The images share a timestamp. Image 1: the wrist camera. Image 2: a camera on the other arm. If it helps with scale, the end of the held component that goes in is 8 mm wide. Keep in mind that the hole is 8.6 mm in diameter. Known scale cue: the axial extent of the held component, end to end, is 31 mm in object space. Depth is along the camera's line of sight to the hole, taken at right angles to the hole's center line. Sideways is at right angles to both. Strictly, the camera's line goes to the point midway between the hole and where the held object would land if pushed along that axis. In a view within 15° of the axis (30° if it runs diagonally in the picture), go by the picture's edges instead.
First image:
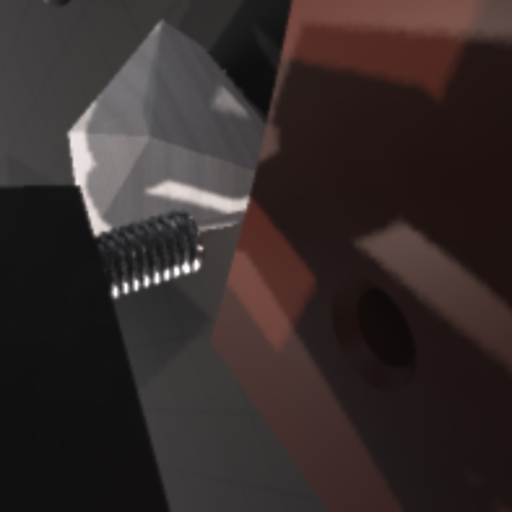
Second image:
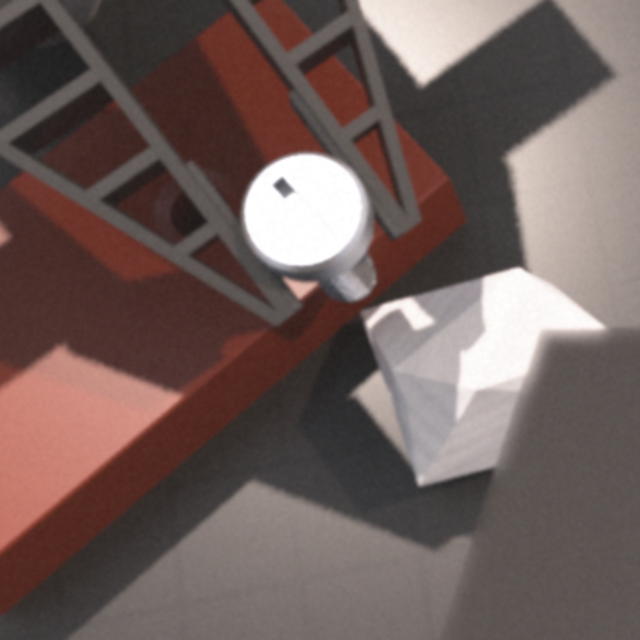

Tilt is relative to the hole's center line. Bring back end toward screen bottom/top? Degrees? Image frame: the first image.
Toward screen bottom, 3°
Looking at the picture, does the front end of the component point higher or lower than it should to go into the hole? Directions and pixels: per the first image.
lower
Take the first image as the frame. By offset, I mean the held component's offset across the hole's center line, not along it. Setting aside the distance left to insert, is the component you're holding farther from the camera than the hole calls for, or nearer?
Farther
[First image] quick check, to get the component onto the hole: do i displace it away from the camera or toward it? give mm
toward the camera, 20 mm
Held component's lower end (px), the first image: (189, 238)
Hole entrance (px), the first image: (371, 336)
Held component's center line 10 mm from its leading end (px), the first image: (111, 263)
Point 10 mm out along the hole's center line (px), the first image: (289, 381)
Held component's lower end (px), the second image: (348, 276)
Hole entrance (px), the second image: (195, 207)
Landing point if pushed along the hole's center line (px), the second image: (354, 285)
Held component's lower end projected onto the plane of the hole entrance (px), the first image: (218, 227)
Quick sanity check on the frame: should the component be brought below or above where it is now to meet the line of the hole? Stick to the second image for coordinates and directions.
Above
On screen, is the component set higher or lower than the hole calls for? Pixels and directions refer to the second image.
lower
